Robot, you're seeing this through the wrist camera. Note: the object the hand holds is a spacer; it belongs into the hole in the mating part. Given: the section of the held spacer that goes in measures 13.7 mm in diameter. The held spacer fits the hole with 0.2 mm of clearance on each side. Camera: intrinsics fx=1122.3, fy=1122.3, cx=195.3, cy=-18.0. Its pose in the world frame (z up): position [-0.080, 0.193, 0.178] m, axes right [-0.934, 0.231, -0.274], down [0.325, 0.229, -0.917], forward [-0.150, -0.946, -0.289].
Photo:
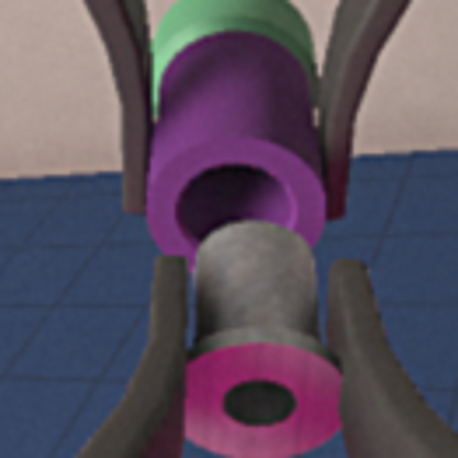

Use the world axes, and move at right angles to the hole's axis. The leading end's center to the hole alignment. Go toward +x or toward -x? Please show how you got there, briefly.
Move to the right ≈ -2.1 mm, along [-0.94, 0.26, -0.24]
Move further from the camera ≈ 2.9 mm, along [0.19, -0.20, -0.96]
x: -2.1 × -0.94 + 2.9 × 0.19 = 2.5 mm
=> +x

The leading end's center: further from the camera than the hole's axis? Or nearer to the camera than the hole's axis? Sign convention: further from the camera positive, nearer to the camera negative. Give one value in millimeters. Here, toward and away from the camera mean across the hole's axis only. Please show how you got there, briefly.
Leading end at (254, 264), hole at (235, 212)
Gap along the axis ≈ 13.3 mm
Pushed straight in, it lands at (251, 193)
Its miss has a component of 18.5 px nearer to the camera
Scale that way ≈ 6.43 px/mm
Offset = 18.5 / 6.43 = 2.9 mm
=> -2.9

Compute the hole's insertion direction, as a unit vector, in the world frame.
[-0.30, -0.94, 0.14]

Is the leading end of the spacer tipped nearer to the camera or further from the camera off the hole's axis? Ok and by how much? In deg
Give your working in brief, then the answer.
If it were straight, the spacer would be seen about 40° from end-on
It's seen about 47° from end-on
Its back end leans 47 - 40 = 7° further from the camera, so its leading end points nearer to the camera
=> nearer, 7°

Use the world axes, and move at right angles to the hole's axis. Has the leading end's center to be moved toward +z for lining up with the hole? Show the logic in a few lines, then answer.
Move to the right ≈ -2.1 mm, along [-0.94, 0.26, -0.24]
Move further from the camera ≈ 2.9 mm, along [0.19, -0.20, -0.96]
z: -2.1 × -0.24 + 2.9 × -0.96 = -2.3 mm
=> no
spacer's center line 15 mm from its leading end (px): (258, 374)
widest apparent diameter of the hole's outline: 111 px
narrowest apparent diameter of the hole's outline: 89 px
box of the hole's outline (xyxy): [180, 166, 291, 256]
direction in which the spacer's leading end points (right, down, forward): [0.02, -0.54, 0.84]
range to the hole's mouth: 14.5 cm
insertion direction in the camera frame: [0.02, -0.44, 0.90]
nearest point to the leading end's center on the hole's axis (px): (237, 284)
